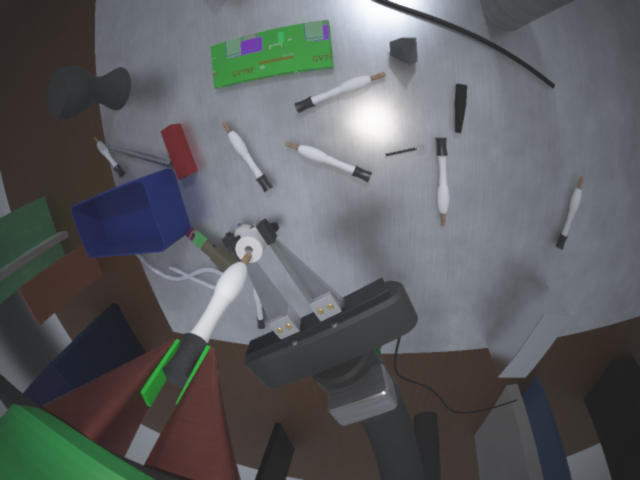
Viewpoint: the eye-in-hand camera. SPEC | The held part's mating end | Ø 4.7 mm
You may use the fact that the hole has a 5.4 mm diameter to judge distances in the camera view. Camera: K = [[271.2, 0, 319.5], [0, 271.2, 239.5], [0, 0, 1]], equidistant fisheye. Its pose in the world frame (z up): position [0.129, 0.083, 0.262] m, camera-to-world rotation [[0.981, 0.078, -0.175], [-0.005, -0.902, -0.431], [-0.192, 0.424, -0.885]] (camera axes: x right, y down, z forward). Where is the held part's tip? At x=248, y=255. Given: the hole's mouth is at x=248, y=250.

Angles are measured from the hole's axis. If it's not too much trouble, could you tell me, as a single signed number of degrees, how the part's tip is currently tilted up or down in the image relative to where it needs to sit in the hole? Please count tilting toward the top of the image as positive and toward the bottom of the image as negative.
+6°
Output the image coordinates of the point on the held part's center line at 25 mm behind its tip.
x=235, y=276
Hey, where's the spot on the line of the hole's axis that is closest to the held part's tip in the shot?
x=248, y=250
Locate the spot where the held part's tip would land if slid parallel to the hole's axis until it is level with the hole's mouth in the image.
x=248, y=255
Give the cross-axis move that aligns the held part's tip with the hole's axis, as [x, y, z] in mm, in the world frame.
[0.1, 3.3, -0.5]
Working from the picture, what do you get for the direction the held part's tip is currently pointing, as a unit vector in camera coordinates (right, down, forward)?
[0.06, -0.41, 0.91]
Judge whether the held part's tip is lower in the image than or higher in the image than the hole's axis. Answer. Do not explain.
Lower
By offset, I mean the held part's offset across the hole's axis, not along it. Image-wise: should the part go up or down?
Up
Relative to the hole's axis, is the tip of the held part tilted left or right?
Right
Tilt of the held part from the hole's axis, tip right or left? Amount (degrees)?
Right, 3 degrees
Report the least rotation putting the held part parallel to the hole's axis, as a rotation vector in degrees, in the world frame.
[-6, 3, 1]
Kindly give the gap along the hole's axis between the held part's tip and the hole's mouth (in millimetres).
0.9 mm
